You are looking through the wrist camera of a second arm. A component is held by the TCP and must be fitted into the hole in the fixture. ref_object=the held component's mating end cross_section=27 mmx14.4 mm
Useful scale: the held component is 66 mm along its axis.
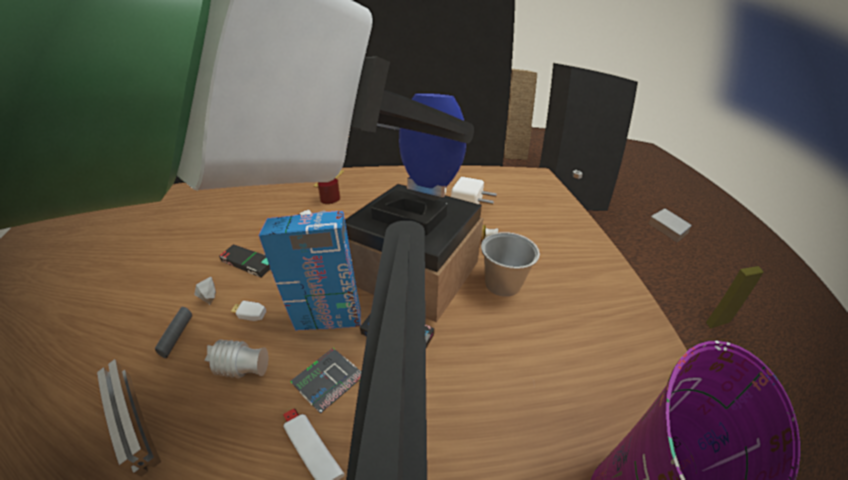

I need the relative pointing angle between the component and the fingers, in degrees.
74
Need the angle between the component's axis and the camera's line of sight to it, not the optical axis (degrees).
67
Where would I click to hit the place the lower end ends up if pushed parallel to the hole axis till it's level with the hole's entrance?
[428, 203]
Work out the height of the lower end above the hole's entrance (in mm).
4.5
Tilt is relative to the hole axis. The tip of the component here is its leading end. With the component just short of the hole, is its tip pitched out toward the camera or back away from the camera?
Out toward the camera
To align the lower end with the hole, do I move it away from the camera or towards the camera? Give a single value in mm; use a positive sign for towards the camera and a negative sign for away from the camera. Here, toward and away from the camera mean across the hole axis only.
1.6
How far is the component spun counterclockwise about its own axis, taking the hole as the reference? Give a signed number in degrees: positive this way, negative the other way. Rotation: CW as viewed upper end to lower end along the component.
1
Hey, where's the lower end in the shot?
[428, 197]
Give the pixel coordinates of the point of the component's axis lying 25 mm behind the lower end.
[430, 160]
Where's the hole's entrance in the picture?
[409, 204]
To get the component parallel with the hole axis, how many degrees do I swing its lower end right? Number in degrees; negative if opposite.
2
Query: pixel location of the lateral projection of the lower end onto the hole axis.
[409, 198]
